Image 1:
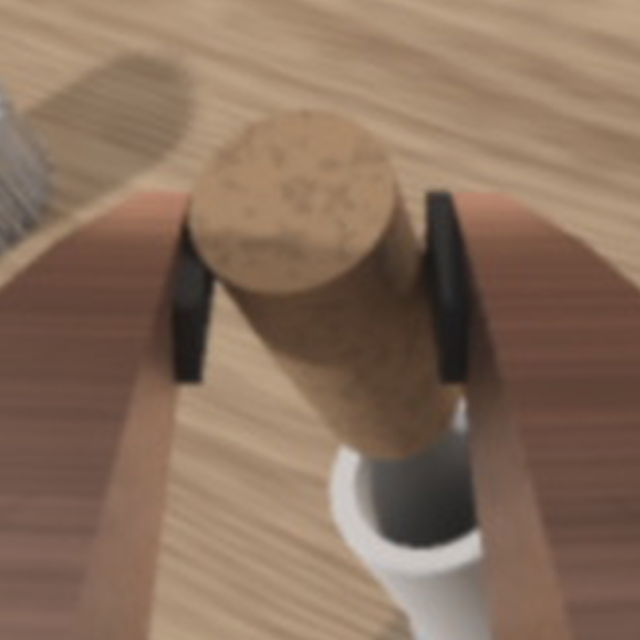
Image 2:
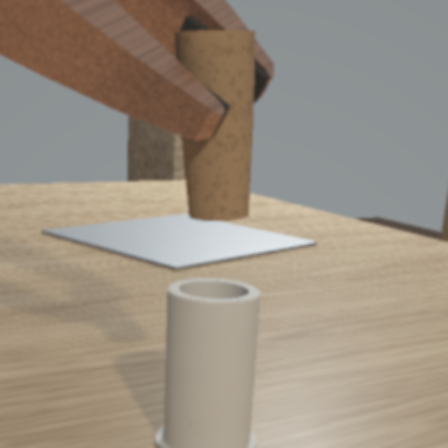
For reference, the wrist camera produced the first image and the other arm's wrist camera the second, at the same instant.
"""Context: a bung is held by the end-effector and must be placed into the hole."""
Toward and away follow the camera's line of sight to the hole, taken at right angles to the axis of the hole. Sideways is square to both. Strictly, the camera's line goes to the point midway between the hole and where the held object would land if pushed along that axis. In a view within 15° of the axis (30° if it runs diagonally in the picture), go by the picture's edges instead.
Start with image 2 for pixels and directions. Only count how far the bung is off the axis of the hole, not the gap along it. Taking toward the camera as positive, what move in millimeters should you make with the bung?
-1 mm
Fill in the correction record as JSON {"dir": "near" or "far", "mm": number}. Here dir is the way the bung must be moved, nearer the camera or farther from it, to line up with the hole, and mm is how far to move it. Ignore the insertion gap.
{"dir": "far", "mm": 1}
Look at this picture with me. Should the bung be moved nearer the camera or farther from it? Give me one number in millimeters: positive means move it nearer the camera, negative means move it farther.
-1 mm
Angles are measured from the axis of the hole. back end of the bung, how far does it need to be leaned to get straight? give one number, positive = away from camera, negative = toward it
+2°
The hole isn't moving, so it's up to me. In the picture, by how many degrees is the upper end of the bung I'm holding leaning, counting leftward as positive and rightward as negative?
4°
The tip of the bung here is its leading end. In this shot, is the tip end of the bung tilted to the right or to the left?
It's tilted to the right.
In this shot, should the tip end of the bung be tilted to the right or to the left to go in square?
It should be tilted to the left.
